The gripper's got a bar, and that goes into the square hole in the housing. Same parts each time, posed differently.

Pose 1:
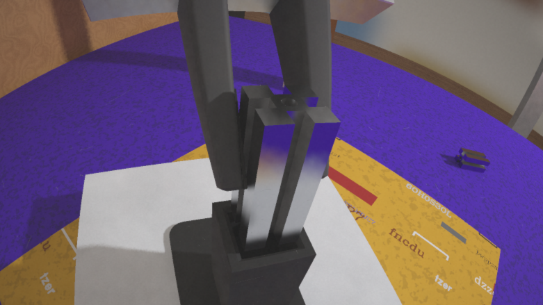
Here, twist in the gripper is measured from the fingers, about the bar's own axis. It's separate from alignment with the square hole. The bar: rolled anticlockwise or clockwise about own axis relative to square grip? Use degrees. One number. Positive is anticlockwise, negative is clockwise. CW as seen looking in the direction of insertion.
0
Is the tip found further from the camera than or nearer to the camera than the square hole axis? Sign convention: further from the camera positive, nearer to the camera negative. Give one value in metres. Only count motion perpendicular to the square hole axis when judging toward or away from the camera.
0.0000

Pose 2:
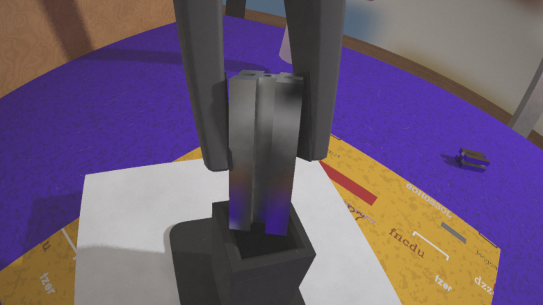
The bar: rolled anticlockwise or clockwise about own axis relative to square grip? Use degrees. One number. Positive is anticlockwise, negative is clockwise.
-27
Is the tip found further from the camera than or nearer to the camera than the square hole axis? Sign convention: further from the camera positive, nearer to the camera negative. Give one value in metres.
0.0023

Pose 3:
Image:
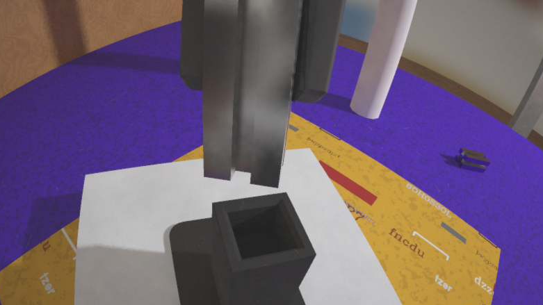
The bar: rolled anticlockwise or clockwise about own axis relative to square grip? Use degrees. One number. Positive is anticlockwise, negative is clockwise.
-9
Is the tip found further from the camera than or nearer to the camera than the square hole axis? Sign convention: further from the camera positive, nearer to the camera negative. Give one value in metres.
-0.0036

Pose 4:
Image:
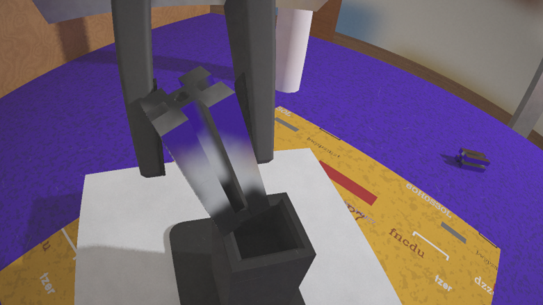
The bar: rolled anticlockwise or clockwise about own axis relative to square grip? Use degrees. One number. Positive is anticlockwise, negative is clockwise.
17
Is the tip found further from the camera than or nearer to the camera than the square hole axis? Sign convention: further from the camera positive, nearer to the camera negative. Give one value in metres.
0.0055

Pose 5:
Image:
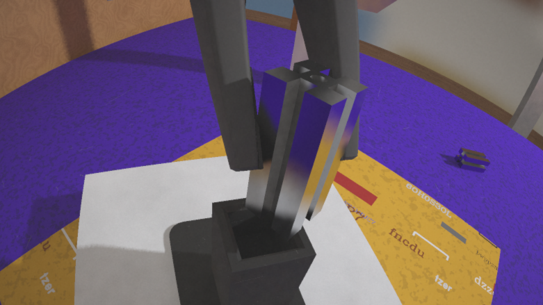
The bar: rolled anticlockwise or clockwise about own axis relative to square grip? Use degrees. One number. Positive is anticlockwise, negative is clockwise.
30
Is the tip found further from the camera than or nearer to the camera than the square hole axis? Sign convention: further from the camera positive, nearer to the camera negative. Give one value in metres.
0.0039

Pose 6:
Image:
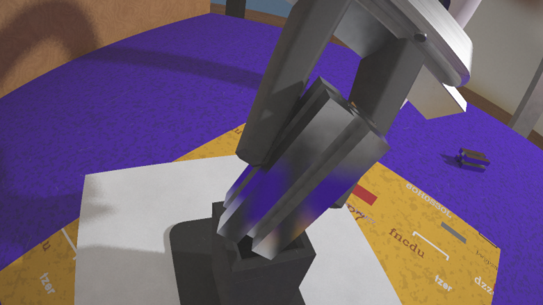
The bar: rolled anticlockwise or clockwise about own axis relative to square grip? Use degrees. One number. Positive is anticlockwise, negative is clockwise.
-1
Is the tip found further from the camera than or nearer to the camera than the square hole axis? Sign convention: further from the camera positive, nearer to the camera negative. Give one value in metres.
-0.0079

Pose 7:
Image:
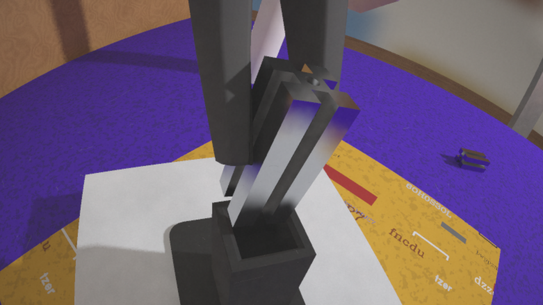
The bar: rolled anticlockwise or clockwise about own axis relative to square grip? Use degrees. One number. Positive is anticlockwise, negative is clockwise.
-5
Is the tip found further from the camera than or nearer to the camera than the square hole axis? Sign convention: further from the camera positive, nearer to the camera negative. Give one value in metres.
0.0035
